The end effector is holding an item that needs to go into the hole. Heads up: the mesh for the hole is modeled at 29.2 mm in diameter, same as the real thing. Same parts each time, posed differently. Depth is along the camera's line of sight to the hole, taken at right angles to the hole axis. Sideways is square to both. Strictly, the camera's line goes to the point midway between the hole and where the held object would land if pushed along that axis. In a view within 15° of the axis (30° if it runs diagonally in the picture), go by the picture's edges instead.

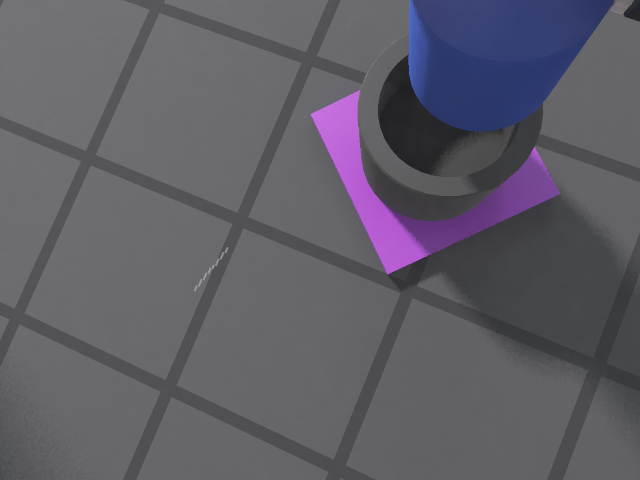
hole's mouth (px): (448, 108)
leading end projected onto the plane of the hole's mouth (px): (468, 91)
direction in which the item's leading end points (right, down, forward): [0.17, 0.12, 0.98]
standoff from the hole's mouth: 12.7 mm

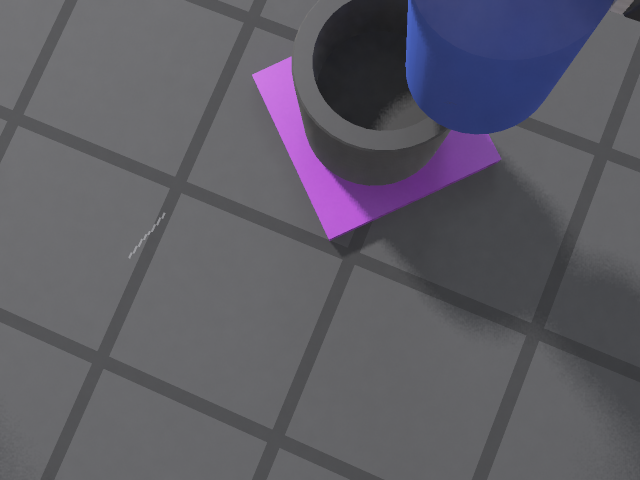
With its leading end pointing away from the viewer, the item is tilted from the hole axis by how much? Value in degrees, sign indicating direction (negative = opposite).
0
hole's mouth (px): (384, 60)
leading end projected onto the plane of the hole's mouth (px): (466, 85)
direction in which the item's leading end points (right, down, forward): [0.15, 0.14, 0.98]
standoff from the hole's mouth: 8.6 mm

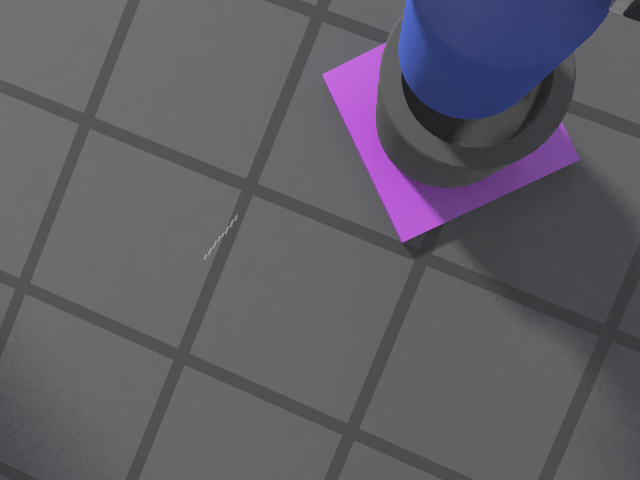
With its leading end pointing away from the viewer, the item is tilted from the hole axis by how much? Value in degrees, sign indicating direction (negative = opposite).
0
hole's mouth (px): (476, 73)
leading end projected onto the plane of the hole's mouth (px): (462, 62)
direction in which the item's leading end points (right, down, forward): [0.09, 0.01, 1.00]
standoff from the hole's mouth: 7.0 mm

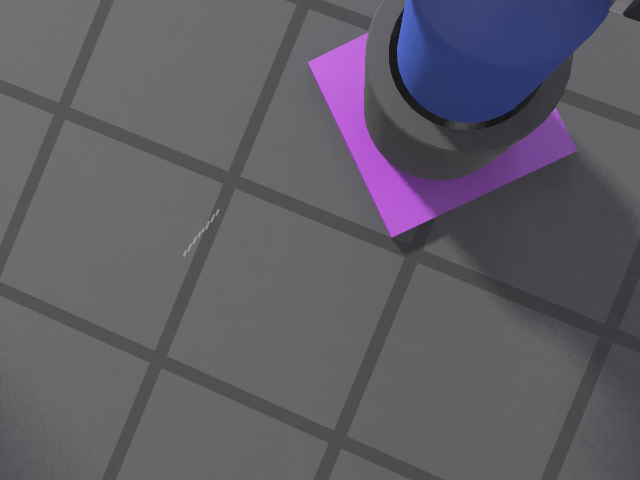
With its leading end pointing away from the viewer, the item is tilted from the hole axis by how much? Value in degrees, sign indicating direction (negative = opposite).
0
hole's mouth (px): (467, 51)
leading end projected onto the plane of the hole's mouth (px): (467, 55)
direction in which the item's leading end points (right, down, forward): [0.08, 0.04, 1.00]
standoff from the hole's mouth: 1.2 mm

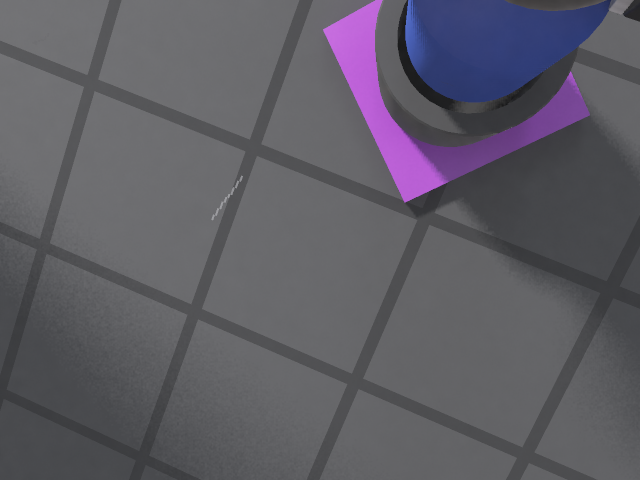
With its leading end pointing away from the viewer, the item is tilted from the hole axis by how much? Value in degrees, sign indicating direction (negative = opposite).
0
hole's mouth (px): (475, 34)
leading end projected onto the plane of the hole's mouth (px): (474, 34)
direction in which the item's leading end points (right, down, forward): [0.14, -0.12, 0.98]
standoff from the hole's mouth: 3.3 mm

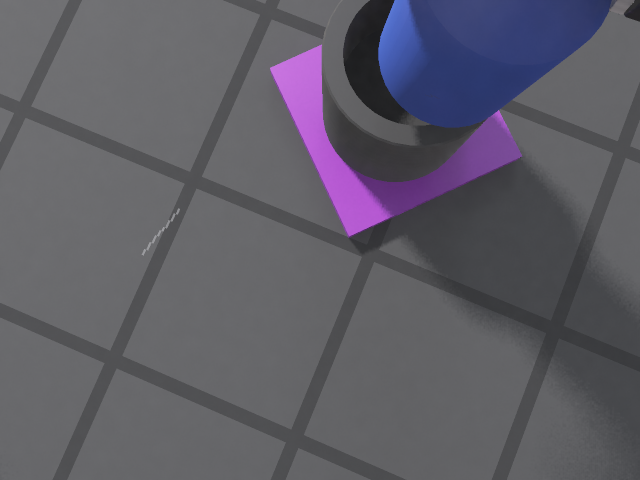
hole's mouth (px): (416, 54)
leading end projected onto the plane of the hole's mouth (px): (439, 75)
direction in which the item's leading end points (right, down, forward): [-0.07, 0.07, 0.99]
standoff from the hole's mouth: 7.3 mm

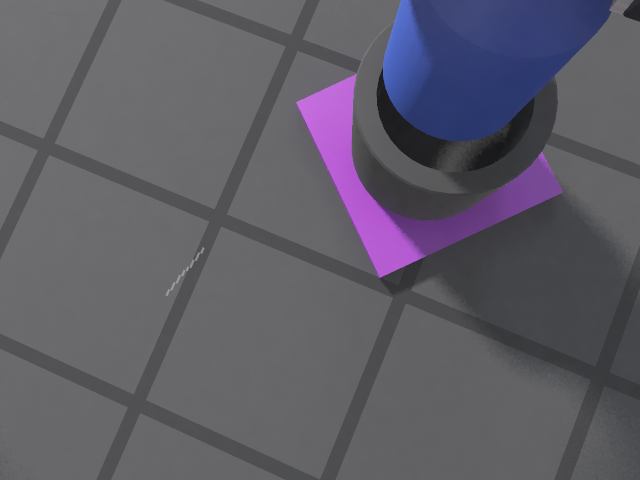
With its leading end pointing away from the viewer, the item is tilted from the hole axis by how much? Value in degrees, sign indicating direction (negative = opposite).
-7
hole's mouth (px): (454, 95)
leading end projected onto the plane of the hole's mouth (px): (450, 81)
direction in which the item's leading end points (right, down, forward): [-0.04, 0.19, 0.98]
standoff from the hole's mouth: 3.0 mm

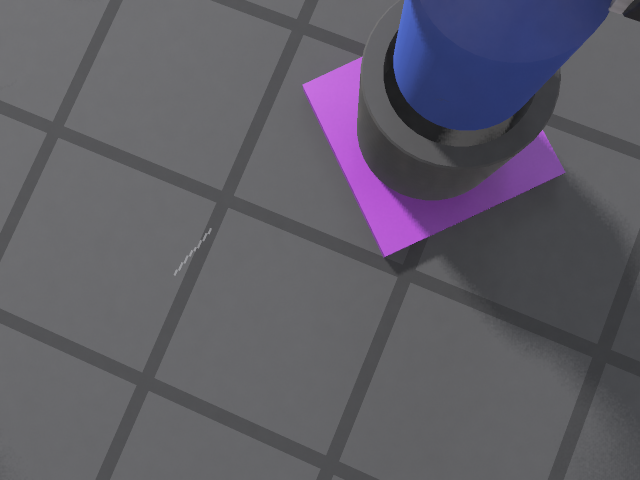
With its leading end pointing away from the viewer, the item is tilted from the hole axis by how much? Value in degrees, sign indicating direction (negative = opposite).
0
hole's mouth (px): (460, 71)
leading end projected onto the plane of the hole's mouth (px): (460, 71)
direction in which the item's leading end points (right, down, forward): [0.05, 0.10, 0.99]
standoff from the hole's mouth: 4.1 mm
